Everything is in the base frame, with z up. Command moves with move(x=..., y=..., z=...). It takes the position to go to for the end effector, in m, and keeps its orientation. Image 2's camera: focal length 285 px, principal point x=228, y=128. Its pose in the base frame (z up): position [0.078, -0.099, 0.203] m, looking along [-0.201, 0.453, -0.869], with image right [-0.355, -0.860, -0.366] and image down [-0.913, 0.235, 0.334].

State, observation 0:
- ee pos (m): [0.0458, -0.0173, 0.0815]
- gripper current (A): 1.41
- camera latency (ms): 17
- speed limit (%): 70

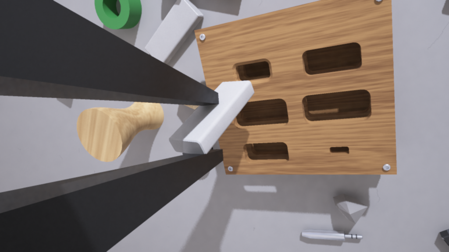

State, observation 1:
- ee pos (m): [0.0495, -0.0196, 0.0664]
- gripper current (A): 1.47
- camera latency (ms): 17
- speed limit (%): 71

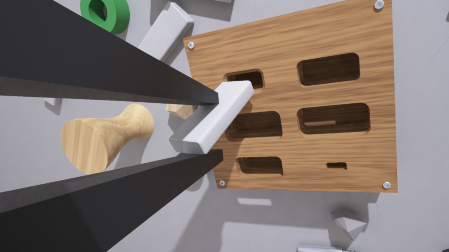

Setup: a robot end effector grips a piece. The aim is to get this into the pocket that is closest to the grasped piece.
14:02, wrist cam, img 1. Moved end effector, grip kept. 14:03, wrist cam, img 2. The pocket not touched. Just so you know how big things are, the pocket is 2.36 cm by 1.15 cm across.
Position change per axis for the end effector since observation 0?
[0.0037, -0.0023, -0.0151]
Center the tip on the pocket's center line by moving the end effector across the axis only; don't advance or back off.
move(x=0.0507, y=-0.0221, z=0.0664)
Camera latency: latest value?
17 ms
